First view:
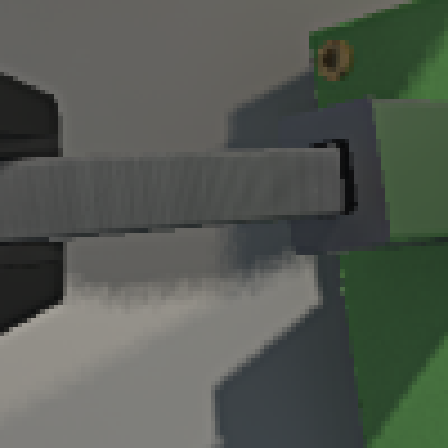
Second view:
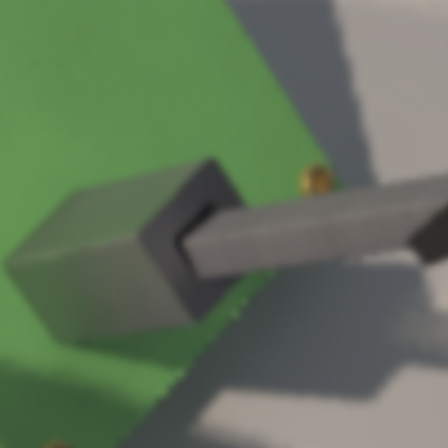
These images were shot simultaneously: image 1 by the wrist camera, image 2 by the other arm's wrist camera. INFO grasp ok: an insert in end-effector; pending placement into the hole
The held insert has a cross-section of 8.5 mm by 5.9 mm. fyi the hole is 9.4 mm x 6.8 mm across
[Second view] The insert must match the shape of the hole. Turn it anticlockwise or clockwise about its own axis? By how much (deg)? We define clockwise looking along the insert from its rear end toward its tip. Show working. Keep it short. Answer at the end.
Across its tip, its midline runs from (202, 225) to (221, 264)
Matched to the hole, that would run from (200, 227) to (223, 263)
So it's rolled about 7° clockwise
Answer: Anticlockwise, 7°
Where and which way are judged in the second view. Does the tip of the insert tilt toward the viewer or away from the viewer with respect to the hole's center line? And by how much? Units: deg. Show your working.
If it were straight, the insert would be seen about 41° from end-on
It's seen about 43° from end-on
Its rear end leans 43 - 41 = 2° away from the viewer, so its tip points toward the viewer
Answer: Toward, 2°
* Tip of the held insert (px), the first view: (323, 181)
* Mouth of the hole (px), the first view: (331, 178)
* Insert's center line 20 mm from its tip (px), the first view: (209, 188)
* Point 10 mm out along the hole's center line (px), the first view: (279, 180)
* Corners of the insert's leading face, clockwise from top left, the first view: (303, 148), (340, 146), (343, 215), (306, 215)
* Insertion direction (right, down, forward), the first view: [0.72, -0.04, 0.69]
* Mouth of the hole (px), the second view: (205, 239)
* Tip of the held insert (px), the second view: (211, 245)
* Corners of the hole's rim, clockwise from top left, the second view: (211, 197), (238, 238), (198, 282), (170, 240)
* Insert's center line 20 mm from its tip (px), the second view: (320, 228)
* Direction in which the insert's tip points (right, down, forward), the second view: [-0.56, 0.03, 0.83]
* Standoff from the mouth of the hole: 0.3 mm
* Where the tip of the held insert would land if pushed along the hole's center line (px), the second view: (210, 245)
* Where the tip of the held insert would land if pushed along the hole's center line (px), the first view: (324, 181)
